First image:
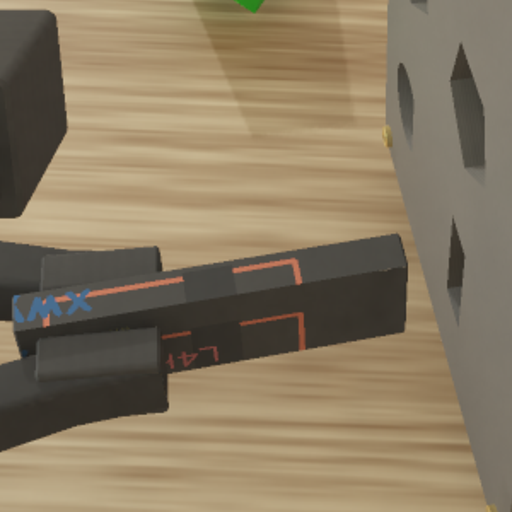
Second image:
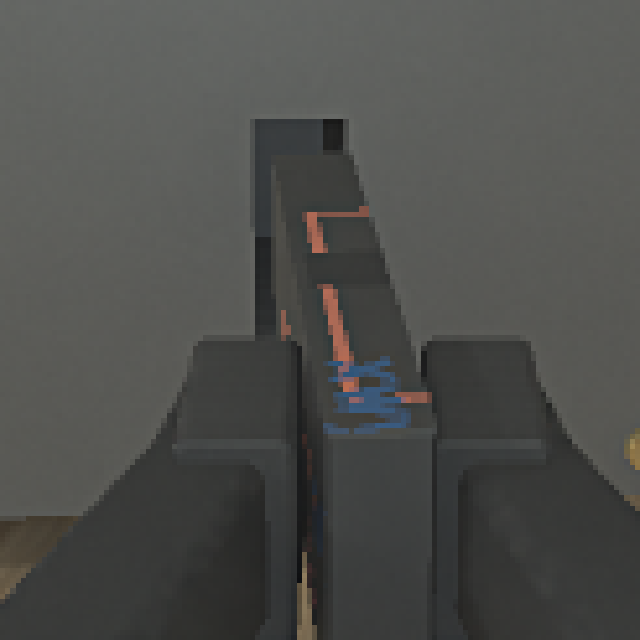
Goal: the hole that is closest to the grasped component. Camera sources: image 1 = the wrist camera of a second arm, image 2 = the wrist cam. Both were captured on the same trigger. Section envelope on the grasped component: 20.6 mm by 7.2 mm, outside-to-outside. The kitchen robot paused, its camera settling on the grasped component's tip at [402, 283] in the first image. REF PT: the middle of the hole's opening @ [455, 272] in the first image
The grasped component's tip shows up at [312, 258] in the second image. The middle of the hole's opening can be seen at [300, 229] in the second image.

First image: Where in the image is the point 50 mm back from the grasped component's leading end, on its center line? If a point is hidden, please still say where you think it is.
[121, 331]
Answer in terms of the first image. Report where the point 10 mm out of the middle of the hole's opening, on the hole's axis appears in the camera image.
[401, 282]
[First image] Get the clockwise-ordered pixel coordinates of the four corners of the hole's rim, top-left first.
[452, 215], [464, 255], [458, 328], [446, 288]
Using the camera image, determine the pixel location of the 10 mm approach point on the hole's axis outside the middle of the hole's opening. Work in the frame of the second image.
[306, 261]
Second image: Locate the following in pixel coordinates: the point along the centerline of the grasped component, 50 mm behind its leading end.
[358, 473]
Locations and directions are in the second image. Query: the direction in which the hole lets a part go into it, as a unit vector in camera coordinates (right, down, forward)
[-0.09, -0.37, 0.92]
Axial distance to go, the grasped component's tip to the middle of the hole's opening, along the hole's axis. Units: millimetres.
10 mm
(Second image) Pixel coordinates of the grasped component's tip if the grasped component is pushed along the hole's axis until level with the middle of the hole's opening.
[305, 227]
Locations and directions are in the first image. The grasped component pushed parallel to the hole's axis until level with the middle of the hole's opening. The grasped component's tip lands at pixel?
[456, 274]
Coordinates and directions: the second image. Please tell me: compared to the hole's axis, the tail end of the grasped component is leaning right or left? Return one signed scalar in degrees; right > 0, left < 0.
0
